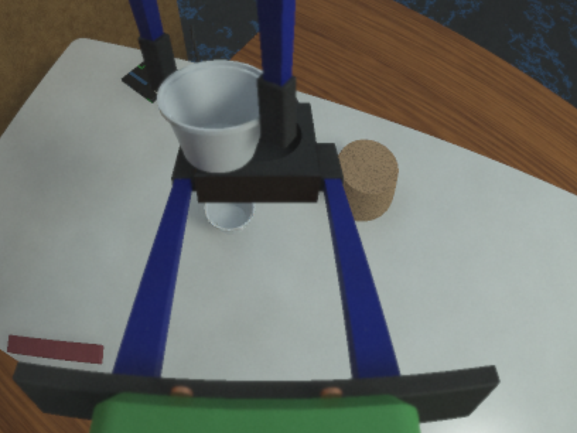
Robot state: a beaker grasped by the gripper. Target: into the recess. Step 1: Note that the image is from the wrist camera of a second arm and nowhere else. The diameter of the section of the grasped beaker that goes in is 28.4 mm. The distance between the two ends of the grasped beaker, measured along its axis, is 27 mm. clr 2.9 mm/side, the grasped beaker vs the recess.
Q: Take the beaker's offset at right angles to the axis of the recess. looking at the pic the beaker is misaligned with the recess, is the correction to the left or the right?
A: to the right
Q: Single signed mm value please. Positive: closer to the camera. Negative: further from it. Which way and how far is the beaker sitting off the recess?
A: 8.4
